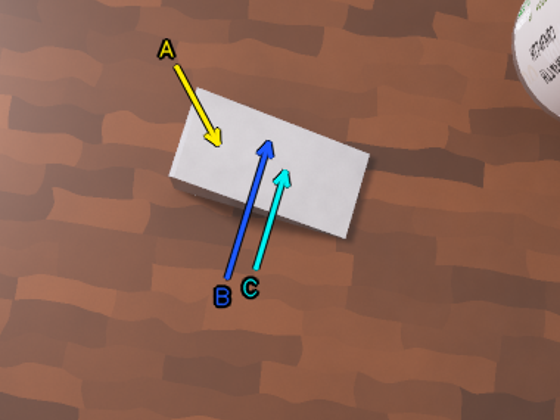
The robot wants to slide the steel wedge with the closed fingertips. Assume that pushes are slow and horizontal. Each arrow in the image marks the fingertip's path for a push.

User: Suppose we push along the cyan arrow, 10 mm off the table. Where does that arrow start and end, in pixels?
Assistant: From [256, 268] to [285, 172]

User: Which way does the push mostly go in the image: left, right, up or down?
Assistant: up

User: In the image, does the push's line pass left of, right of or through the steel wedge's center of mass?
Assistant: Right of it

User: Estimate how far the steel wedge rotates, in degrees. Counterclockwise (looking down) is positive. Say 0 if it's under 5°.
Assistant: 34
